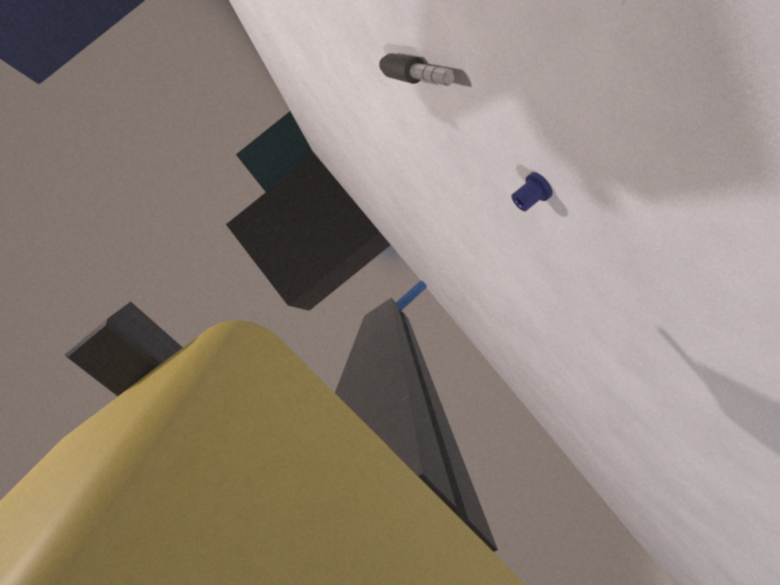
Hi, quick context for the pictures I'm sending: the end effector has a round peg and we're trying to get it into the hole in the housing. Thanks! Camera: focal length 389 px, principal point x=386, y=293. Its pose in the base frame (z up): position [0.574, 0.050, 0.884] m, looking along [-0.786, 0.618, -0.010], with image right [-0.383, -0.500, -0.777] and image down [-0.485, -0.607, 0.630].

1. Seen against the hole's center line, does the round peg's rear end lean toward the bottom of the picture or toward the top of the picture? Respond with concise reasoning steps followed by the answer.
Tip at x=424, y=283
10 mm back along its center line: x=407, y=298
If it were straight, that would be at x=406, y=297
The difference has a component of 1.4 px toward the bottom of the picture
At about 2.31 px/mm, that's 1.4 / 2.31 = 0.6 mm
Its rear end leans asin(0.6 / 10) = 3° that way, so its tip points toward the top of the picture
Final answer: Down

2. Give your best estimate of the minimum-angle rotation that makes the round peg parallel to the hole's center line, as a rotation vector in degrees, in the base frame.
[-7, -4, 0]

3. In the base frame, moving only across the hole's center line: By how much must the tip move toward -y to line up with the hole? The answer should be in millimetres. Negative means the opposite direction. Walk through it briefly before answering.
Move toward the bottom of the picture ≈ -1.2 mm, along [-0.59, -0.81, 0.00]
Move away from the viewer ≈ 1.4 mm, along [-0.81, 0.59, 0.00]
y: -1.2 × -0.81 + 1.4 × 0.59 = 1.8 mm
Final answer: -1.8

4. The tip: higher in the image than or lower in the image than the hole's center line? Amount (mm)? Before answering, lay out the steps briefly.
Tip at x=424, y=283, hole at x=519, y=202
Gap along the axis ≈ 55.1 mm
Pushed straight in, it lands at x=522, y=203
Its miss has a component of 2.8 px toward the bottom of the picture
Scale that way ≈ 2.28 px/mm
Offset = 2.8 / 2.28 = 1.2 mm
Final answer: 1.2 mm lower

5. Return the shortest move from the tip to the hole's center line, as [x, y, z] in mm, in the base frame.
[-0.4, 1.9, 0.0]

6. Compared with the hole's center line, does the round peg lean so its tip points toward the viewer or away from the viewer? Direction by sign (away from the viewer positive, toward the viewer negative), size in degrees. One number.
7

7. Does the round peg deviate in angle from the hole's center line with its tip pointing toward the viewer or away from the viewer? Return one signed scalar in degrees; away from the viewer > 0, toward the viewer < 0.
7

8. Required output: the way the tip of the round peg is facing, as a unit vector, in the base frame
[-0.07, 0.12, -0.99]
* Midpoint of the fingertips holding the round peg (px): x=386, y=315
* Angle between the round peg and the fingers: 66°
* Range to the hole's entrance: 18.6 cm
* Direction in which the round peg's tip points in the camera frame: [0.73, -0.67, 0.14]
